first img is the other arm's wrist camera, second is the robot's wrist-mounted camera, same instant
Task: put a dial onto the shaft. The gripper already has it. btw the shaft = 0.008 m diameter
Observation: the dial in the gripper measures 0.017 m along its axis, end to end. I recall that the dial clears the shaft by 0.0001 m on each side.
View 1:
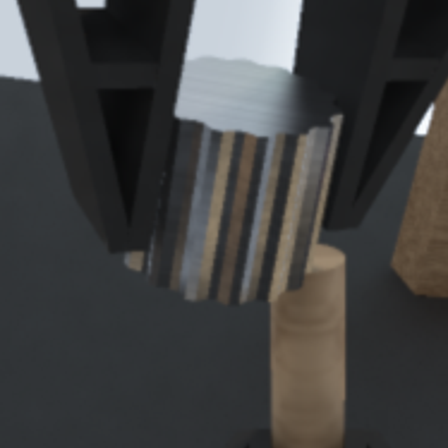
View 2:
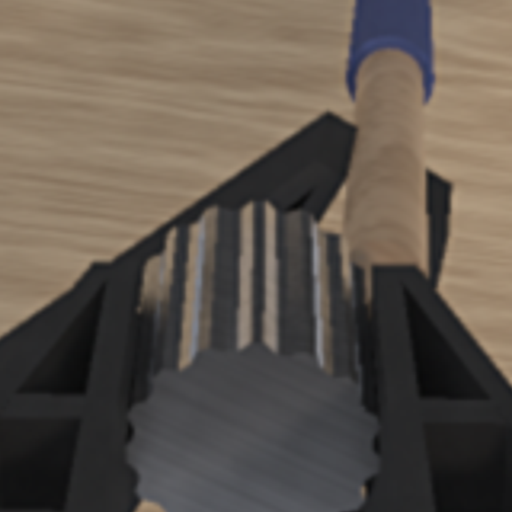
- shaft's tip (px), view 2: (382, 284)
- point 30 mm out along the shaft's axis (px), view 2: (374, 489)
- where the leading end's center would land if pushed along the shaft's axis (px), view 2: (258, 282)
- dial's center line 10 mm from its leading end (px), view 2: (253, 379)
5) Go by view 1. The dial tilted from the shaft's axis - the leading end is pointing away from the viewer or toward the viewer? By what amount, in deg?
8° away
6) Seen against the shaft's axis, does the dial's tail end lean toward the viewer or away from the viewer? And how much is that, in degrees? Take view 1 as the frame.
8° toward
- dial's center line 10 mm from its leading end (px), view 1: (231, 162)
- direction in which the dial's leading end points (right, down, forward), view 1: [-0.18, 0.93, 0.33]
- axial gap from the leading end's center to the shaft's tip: 2.9 mm
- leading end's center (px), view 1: (216, 251)
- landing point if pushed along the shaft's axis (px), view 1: (216, 278)
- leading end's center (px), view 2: (254, 298)
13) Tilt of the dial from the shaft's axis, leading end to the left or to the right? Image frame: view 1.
left
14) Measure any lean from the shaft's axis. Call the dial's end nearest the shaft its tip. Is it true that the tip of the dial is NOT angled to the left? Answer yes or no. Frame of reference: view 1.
no
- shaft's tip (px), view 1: (307, 257)
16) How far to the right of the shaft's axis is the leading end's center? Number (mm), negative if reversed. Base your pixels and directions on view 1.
-9.5
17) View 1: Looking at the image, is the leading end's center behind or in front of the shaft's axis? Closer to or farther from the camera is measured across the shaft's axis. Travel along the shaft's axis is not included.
in front
